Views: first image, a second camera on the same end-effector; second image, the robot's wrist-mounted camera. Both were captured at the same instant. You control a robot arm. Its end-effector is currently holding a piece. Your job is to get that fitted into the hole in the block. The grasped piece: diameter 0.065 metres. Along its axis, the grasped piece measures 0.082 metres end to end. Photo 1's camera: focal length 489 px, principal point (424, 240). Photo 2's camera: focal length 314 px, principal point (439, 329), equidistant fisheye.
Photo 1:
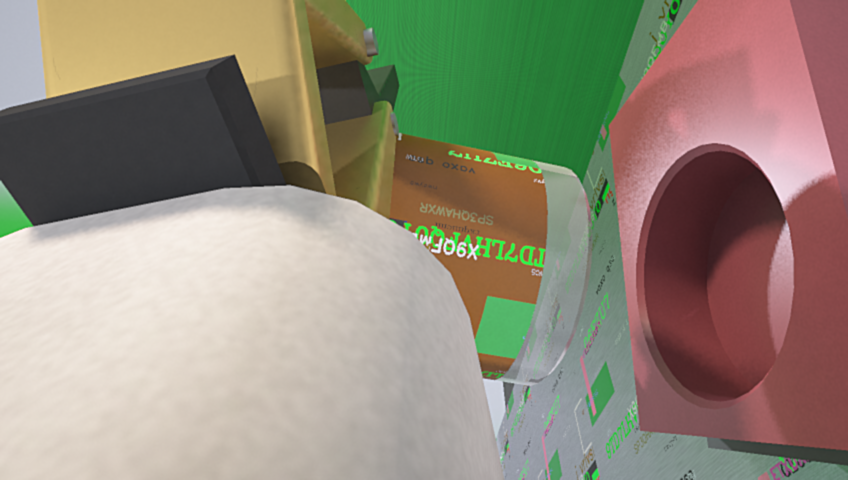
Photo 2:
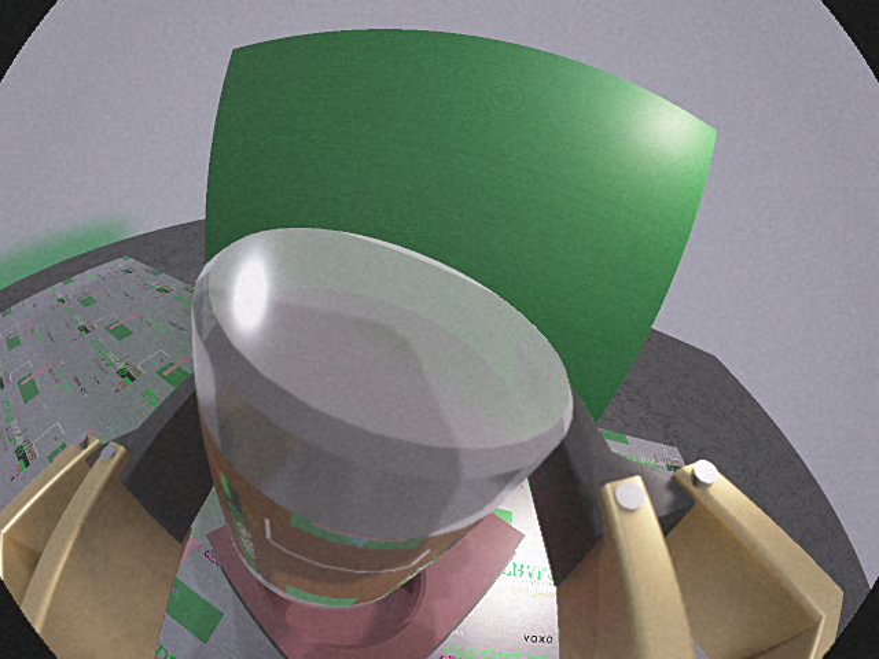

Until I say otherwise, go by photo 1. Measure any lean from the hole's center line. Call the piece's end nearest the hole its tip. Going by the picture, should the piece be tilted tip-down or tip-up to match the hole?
tip-up

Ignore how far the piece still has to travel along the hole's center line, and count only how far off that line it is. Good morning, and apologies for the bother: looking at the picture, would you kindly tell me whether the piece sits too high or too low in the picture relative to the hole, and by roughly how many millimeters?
Too low, by 2.5 mm

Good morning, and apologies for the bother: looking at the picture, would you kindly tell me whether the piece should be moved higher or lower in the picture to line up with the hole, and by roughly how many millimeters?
Higher, by 2.5 mm

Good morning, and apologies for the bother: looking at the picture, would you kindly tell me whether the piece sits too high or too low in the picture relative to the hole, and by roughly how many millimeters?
Too low, by 2.5 mm

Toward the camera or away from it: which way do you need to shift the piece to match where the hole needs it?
Toward

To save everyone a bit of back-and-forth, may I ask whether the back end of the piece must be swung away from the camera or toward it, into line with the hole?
Away

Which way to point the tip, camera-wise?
Toward the camera.
